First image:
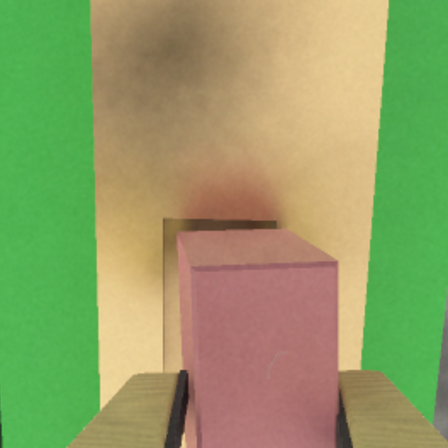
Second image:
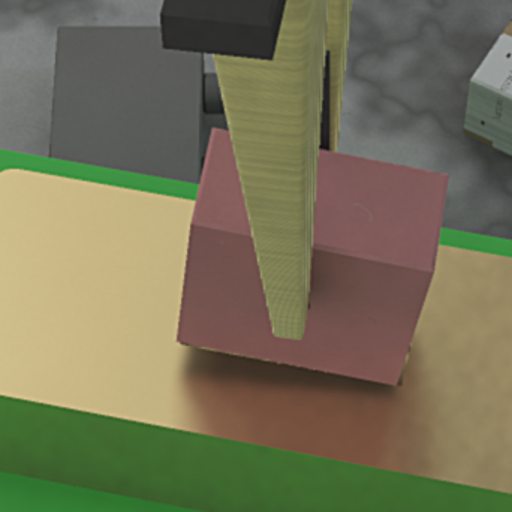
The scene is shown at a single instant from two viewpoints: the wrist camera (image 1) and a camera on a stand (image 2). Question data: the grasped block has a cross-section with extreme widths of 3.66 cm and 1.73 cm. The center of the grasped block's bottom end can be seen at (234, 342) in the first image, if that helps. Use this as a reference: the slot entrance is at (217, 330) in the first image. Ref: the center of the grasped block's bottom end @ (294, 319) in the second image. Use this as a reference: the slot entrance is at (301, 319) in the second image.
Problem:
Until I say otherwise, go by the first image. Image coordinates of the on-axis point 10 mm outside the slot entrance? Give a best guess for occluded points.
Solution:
(219, 350)
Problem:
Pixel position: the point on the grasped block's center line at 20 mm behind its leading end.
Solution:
(249, 373)
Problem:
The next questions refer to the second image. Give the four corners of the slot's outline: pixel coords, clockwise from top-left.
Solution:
(204, 254), (421, 294), (401, 386), (179, 344)
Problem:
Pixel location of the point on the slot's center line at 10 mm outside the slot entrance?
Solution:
(302, 287)
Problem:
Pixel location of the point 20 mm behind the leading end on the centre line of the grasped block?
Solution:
(307, 260)
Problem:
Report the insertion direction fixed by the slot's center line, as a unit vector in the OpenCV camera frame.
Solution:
[0.00, 0.56, 0.83]
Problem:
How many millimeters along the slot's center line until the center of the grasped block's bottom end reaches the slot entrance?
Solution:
4.0 mm
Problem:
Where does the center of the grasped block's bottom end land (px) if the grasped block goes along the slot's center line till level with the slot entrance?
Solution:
(294, 331)
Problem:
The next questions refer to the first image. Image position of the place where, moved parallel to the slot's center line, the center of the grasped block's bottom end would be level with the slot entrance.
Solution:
(233, 334)
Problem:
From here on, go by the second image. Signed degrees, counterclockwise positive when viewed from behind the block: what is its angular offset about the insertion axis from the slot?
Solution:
+2
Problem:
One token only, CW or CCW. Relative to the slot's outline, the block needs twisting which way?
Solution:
CW
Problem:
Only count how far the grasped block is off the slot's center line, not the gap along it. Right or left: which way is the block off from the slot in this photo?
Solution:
It's off to the left.
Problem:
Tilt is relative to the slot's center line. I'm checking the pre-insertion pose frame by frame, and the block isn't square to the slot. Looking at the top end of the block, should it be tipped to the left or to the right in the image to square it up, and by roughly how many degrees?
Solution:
To the left, about 5°
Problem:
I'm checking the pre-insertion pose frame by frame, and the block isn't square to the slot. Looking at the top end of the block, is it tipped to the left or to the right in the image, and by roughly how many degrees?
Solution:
To the right, about 5°
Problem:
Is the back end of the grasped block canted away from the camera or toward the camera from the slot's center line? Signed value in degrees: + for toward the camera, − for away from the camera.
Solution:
4
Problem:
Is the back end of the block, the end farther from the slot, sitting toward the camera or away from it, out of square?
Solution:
Toward the camera
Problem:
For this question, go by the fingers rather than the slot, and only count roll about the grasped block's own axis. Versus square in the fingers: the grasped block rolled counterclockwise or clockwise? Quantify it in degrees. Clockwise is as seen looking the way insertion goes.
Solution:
0 degrees
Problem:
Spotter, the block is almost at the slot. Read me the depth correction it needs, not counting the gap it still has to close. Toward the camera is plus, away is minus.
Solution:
-2.5 mm
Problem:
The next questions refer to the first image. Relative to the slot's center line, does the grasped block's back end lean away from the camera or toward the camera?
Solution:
toward
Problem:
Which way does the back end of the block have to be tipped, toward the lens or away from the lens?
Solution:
Away from the lens
